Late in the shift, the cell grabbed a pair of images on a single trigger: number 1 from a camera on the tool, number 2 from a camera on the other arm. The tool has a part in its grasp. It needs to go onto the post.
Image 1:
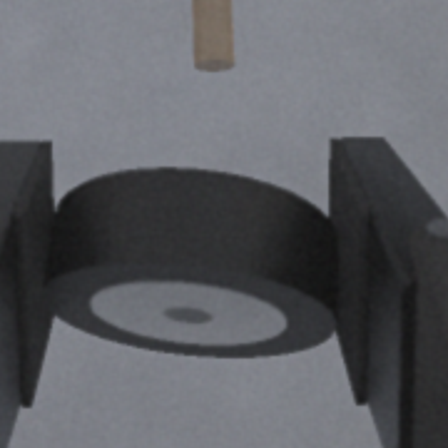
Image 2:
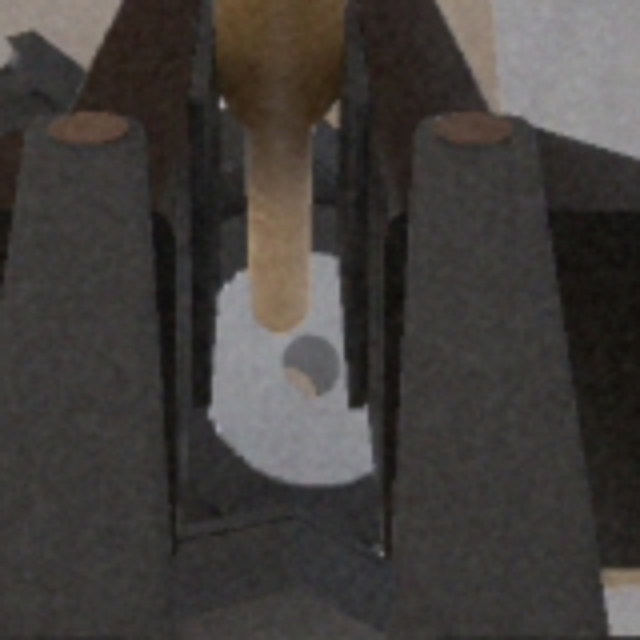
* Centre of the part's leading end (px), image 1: (196, 223)
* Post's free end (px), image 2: (278, 304)

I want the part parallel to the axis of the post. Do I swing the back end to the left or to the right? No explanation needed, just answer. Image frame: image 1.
Right

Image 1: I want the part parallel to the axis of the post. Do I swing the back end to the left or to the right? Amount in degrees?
7° right
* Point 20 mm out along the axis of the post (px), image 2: (278, 396)
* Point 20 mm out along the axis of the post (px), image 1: (220, 226)
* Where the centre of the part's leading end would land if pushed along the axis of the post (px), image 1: (192, 73)
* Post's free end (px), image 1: (214, 65)

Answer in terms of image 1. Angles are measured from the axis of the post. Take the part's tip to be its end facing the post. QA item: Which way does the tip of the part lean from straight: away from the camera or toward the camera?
The tip leans 12° away from the camera.

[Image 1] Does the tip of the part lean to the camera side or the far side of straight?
It leans to the far side, by 12°.
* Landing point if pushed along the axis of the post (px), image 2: (314, 275)
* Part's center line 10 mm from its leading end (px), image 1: (188, 305)

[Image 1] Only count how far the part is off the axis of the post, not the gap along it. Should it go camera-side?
Yes.
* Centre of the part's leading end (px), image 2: (311, 364)
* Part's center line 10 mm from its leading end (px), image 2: (290, 393)

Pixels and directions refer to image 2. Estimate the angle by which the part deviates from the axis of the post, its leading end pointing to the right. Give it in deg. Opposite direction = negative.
11

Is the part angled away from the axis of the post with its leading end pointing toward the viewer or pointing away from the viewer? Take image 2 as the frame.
Toward
